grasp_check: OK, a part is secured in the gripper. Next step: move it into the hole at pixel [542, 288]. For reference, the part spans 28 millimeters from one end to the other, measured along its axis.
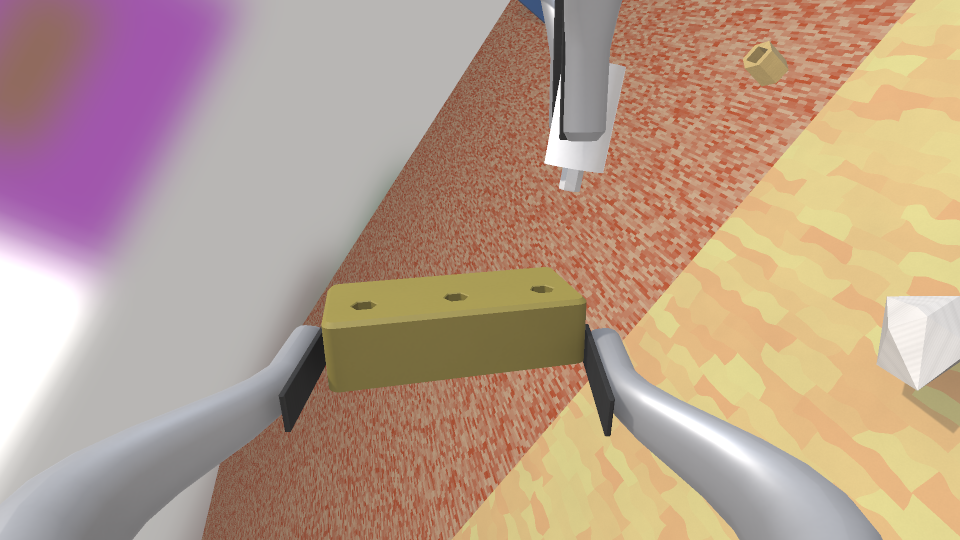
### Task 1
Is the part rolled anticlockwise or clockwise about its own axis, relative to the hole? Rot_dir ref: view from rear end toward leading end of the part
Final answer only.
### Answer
clockwise

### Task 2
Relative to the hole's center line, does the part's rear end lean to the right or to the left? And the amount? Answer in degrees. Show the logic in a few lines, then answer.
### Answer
Leading end at (569, 190)
10 mm back along its center line: (577, 147)
If it were straight, that would be at (570, 147)
The difference has a component of 7.2 px to the right
At about 4.39 px/mm, that's 7.2 / 4.39 = 1.6 mm
Its rear end leans asin(1.6 / 10) = 9° that way, so its leading end points to the left
=> 9 degrees right

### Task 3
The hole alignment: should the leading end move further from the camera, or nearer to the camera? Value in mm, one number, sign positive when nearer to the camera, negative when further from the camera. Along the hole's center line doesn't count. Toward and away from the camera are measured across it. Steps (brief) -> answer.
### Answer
Leading end at (569, 190), hole at (542, 288)
Gap along the axis ≈ 23.0 mm
Pushed straight in, it lands at (565, 281)
Its miss has a component of 7.7 px further from the camera
Scale that way ≈ 1.37 px/mm
Offset = 7.7 / 1.37 = 5.6 mm
=> +5.6

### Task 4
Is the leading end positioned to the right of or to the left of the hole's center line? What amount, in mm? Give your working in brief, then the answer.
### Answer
Leading end at (569, 190), hole at (542, 288)
Gap along the axis ≈ 23.0 mm
Pushed straight in, it lands at (565, 281)
Its miss has a component of 23.5 px to the right
Scale that way ≈ 4.11 px/mm
Offset = 23.5 / 4.11 = 5.7 mm
=> 5.7 mm right
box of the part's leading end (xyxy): [559, 188, 578, 192]
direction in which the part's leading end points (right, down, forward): [-0.15, 0.95, 0.27]
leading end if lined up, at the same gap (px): (544, 194)
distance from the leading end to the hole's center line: 8.0 mm
